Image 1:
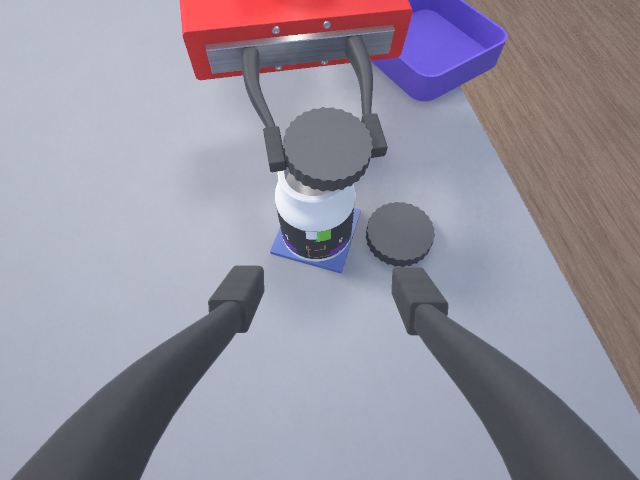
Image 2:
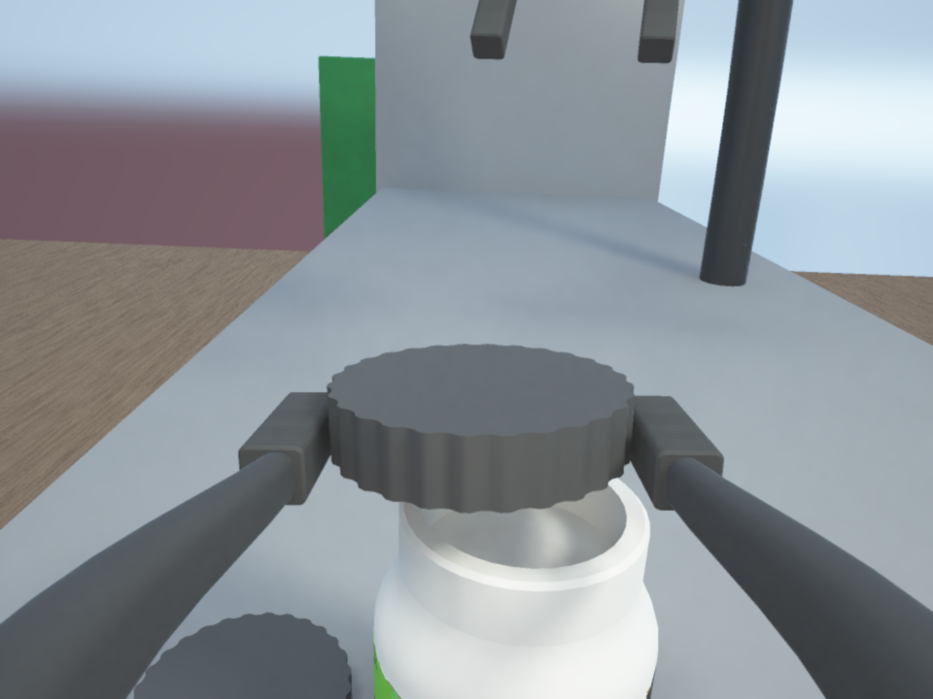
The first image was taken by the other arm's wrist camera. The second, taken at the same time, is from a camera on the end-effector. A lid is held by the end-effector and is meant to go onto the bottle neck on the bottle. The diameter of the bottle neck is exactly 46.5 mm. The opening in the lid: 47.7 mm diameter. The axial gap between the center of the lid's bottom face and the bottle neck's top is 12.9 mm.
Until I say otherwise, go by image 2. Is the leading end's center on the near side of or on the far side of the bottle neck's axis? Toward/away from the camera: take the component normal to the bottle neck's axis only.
Near side
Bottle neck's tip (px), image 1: (313, 171)
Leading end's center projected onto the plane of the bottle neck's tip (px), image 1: (327, 167)
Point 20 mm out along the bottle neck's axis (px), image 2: (530, 405)
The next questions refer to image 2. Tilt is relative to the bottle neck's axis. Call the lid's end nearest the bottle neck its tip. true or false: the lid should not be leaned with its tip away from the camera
false
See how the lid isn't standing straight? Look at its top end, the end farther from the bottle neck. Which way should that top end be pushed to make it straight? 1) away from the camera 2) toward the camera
2
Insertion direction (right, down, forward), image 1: [0.02, 0.48, 0.88]
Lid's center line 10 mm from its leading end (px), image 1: (327, 144)
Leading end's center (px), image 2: (479, 442)
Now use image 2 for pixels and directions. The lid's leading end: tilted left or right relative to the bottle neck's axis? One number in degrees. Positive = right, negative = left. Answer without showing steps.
+2
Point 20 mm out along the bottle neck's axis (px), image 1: (312, 150)
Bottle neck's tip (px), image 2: (523, 502)
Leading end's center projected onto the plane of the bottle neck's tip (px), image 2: (476, 504)
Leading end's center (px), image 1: (327, 154)
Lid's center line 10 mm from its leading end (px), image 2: (480, 389)
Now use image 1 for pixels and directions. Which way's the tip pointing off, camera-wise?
Away from the camera.
